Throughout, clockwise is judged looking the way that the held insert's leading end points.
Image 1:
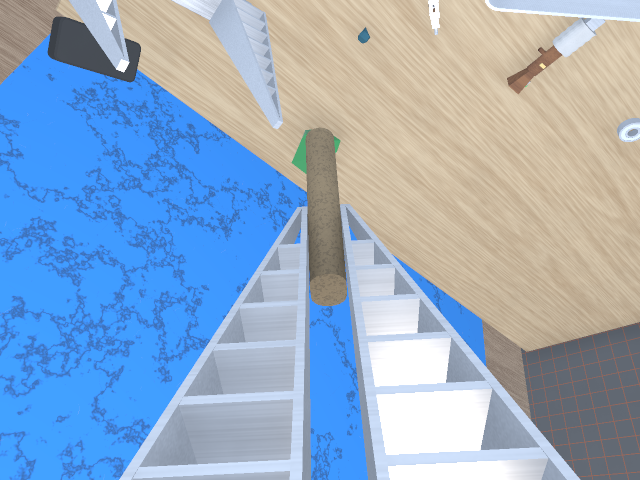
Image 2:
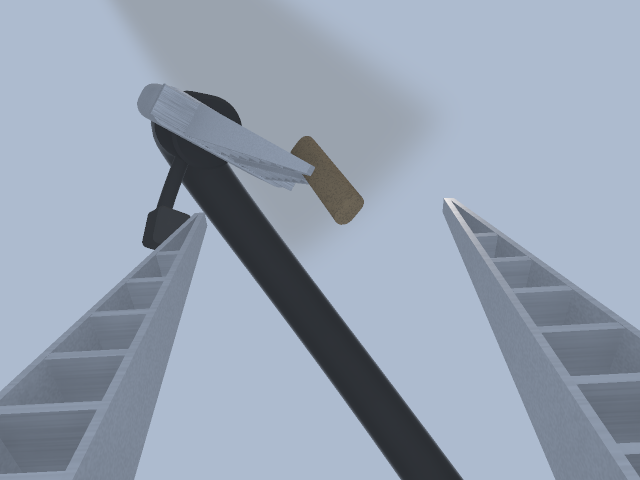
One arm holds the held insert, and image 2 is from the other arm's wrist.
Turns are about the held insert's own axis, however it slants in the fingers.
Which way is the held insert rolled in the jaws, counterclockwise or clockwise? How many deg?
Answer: 0°
